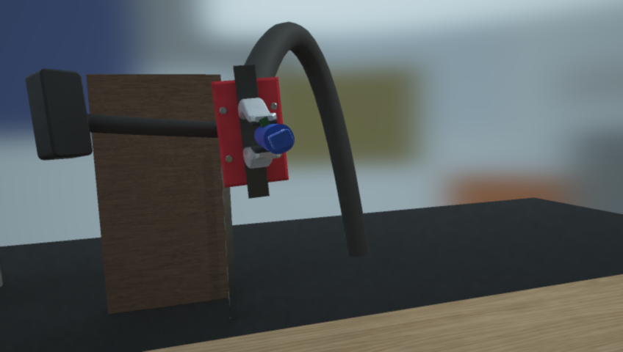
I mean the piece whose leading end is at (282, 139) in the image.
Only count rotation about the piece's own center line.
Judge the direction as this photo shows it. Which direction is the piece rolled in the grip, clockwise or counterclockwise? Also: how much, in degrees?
19° counterclockwise

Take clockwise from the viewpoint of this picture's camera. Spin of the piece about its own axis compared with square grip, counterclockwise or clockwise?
Counterclockwise
